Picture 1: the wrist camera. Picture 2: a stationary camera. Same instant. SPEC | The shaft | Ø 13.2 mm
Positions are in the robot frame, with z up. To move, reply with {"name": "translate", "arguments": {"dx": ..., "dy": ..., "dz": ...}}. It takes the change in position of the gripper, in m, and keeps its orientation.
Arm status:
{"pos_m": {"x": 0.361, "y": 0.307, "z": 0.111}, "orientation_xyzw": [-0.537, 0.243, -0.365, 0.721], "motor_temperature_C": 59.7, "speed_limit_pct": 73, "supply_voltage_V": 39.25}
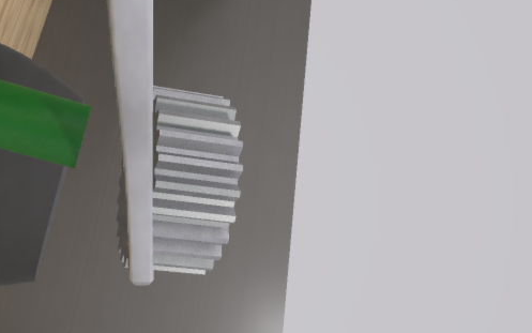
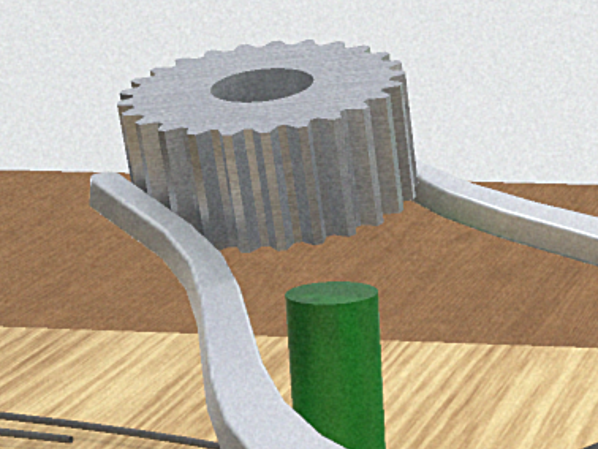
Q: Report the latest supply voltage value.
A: 39.25 V

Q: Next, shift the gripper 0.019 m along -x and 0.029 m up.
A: {"name": "translate", "arguments": {"dx": -0.019, "dy": 0.000, "dz": 0.029}}
